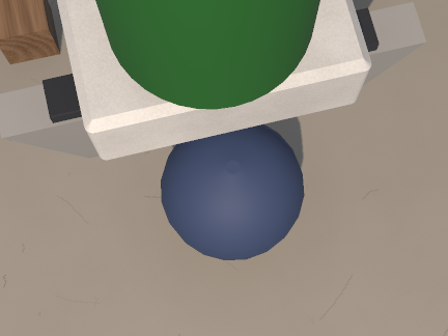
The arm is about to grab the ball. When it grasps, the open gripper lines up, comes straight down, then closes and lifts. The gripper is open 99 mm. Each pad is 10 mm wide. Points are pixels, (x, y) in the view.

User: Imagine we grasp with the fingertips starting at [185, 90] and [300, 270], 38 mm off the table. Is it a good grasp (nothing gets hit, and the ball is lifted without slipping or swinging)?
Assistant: Yes.
